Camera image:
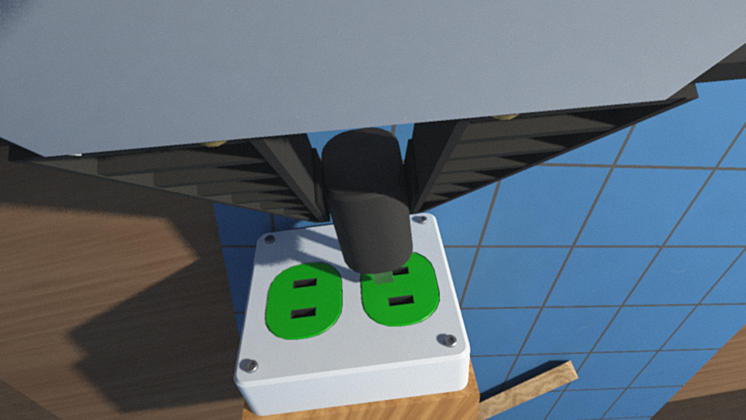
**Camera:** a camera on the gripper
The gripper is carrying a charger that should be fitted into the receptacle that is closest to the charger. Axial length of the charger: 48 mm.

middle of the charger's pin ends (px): [382, 267]
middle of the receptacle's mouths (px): [398, 285]
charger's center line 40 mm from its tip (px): [365, 180]
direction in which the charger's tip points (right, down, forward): [0.12, 0.69, 0.71]
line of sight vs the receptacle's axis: 40 degrees
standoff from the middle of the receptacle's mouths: 4.0 mm
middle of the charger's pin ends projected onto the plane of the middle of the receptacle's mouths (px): [383, 274]
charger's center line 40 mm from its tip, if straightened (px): [369, 172]
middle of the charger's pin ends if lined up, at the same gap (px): [398, 277]

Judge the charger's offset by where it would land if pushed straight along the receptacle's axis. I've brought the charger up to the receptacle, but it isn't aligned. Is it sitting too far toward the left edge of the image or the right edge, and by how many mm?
The left edge, 4.8 mm

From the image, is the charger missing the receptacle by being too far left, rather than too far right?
Yes

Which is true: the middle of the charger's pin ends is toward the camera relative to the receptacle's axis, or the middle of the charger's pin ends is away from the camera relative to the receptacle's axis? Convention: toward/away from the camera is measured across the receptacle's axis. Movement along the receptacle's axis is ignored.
away

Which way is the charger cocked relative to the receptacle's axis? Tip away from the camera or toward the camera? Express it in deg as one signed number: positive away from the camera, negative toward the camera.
5

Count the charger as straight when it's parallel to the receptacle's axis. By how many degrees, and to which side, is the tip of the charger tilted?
2° to the right

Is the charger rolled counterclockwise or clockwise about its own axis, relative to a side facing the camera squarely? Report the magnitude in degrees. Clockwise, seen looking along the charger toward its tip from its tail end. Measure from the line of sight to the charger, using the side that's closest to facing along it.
clockwise, 4 degrees
